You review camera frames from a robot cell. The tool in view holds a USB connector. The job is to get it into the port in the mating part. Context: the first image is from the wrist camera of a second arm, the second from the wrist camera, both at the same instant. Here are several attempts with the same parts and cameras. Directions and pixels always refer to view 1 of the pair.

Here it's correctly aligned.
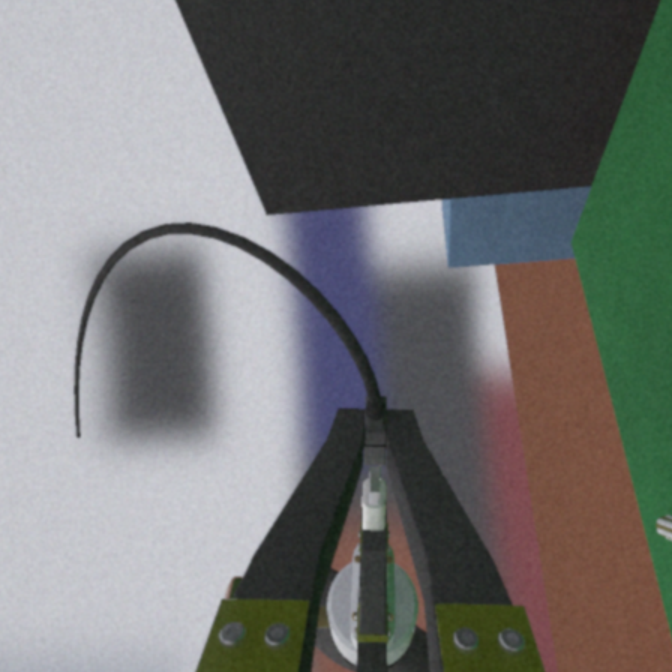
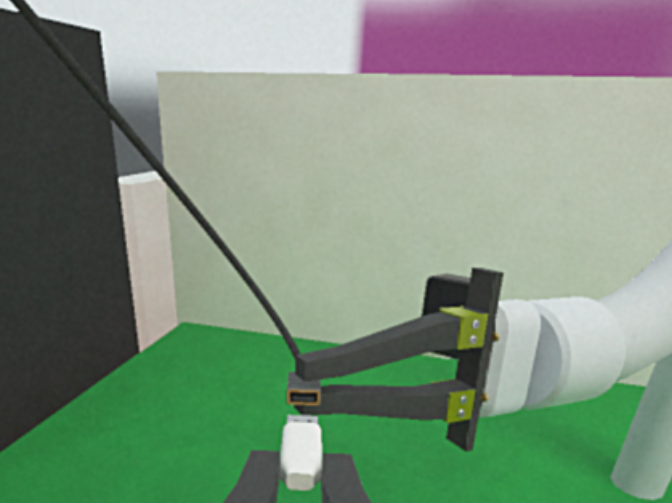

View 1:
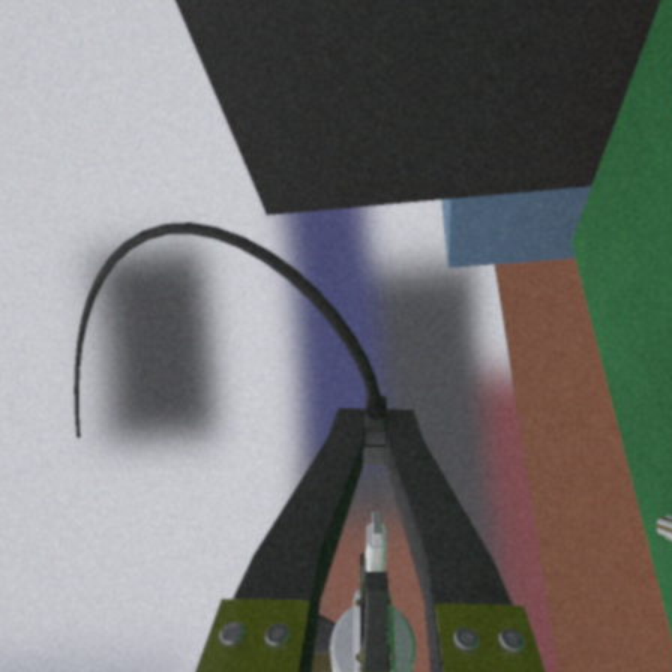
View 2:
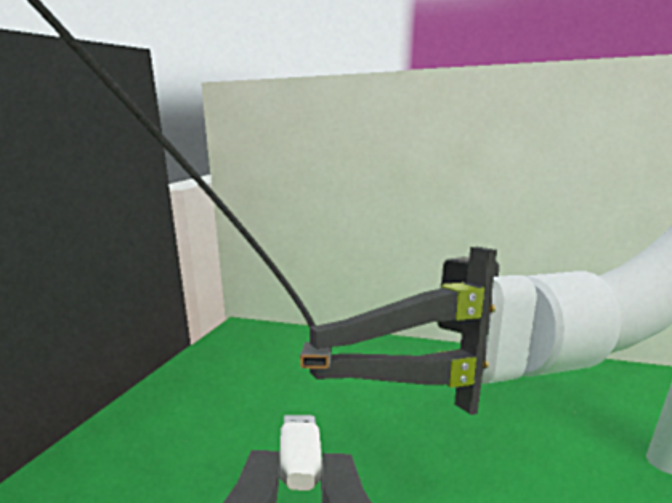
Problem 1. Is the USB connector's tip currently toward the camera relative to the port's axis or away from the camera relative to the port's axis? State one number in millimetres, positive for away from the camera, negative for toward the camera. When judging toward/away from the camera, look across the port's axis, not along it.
0.2
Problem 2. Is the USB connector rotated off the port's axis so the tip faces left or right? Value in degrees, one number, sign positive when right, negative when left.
0.2
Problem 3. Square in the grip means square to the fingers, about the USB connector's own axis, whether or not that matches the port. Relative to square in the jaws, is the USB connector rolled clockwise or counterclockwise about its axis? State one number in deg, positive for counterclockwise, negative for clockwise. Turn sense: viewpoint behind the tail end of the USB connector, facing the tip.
0.0

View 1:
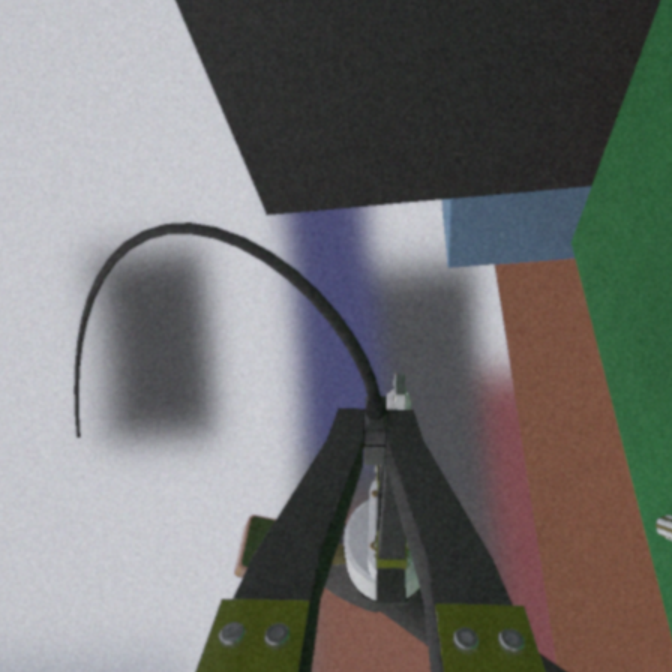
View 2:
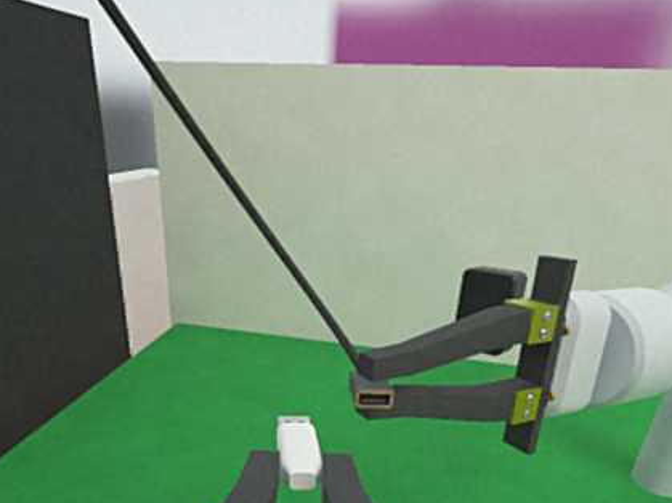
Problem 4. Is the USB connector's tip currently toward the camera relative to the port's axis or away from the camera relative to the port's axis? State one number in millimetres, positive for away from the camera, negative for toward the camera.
32.1
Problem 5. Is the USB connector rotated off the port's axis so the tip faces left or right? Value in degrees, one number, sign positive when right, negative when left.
0.2
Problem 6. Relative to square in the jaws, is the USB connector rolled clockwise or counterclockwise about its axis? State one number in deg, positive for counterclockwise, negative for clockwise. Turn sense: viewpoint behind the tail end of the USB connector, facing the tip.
0.0
